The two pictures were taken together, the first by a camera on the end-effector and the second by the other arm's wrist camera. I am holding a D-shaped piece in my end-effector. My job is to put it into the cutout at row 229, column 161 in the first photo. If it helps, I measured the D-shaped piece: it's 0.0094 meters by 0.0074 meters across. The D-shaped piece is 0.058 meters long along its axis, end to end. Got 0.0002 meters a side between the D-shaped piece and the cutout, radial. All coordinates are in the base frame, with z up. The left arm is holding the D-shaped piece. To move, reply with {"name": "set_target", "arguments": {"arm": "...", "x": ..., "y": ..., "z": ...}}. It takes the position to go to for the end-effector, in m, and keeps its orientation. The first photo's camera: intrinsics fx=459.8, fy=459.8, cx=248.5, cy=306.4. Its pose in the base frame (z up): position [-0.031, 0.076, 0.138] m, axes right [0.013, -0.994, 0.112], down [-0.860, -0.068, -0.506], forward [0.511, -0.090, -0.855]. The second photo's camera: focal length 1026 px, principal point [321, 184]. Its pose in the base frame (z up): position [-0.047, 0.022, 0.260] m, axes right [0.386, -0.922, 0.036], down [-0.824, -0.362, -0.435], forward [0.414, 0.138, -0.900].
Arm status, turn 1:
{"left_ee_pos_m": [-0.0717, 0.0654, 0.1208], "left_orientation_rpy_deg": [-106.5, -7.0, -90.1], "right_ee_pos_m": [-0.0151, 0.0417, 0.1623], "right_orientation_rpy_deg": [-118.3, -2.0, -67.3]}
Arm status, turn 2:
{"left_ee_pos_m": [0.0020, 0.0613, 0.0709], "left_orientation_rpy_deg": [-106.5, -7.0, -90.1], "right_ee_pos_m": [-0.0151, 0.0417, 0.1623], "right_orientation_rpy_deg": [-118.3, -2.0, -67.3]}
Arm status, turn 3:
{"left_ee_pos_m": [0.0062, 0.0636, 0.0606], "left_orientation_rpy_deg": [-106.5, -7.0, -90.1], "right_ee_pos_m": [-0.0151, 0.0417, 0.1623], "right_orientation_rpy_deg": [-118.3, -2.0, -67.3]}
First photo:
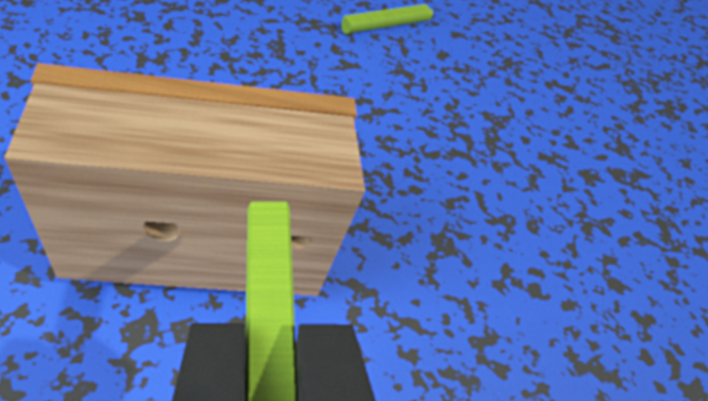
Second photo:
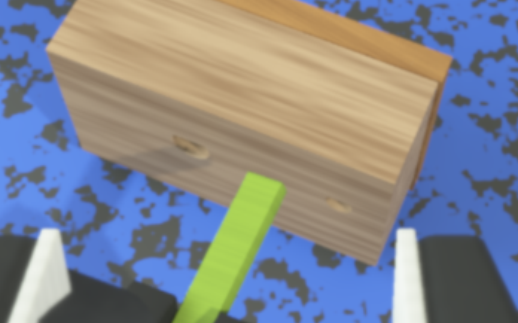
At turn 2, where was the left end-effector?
[0.0020, 0.0613, 0.0709]
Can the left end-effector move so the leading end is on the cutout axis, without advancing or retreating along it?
{"name": "set_target", "arguments": {"arm": "left", "x": 0.0061, "y": 0.0900, "z": 0.0356}}
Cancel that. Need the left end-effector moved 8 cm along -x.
{"name": "set_target", "arguments": {"arm": "left", "x": -0.0738, "y": 0.0636, "z": 0.0606}}
